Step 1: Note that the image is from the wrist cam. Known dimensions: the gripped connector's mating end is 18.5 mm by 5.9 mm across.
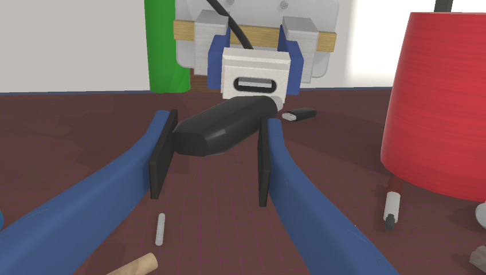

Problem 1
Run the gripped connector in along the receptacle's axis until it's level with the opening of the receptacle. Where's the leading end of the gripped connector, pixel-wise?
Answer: [262, 87]
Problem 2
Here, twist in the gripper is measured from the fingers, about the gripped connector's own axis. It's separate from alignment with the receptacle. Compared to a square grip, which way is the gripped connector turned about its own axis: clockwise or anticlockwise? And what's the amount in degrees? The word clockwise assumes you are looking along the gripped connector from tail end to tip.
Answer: 18° anticlockwise
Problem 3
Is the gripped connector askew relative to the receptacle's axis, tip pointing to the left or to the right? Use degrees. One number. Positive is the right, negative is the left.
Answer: 33
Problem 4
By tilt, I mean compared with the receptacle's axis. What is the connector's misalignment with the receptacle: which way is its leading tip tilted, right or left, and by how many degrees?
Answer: Right, 33 degrees
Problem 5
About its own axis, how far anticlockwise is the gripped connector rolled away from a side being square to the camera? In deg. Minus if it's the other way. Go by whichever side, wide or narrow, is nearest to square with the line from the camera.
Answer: -23
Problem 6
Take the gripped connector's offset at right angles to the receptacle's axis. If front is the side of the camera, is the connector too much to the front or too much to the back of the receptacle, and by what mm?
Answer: Too much to the back, 1.4 mm.
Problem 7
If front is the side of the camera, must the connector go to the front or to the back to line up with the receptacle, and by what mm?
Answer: To the front, 1.4 mm.
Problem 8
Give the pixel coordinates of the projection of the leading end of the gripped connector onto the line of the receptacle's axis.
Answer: [255, 100]
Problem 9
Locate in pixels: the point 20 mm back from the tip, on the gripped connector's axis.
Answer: [234, 119]
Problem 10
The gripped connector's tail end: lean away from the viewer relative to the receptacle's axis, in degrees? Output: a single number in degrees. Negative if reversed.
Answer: -6
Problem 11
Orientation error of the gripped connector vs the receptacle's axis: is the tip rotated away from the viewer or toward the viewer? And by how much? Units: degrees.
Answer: 6° away
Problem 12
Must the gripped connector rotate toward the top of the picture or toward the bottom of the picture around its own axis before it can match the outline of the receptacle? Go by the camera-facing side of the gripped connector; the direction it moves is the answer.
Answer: down
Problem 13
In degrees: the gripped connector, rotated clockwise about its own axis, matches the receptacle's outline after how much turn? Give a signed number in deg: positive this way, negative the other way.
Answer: 19
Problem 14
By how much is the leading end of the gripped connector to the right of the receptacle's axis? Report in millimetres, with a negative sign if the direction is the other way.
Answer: 3.3
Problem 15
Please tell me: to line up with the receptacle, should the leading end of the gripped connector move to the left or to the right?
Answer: left
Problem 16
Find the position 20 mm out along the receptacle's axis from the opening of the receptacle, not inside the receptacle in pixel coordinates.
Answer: [255, 104]
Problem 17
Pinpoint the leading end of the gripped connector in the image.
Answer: [263, 103]
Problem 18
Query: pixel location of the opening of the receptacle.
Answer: [255, 85]
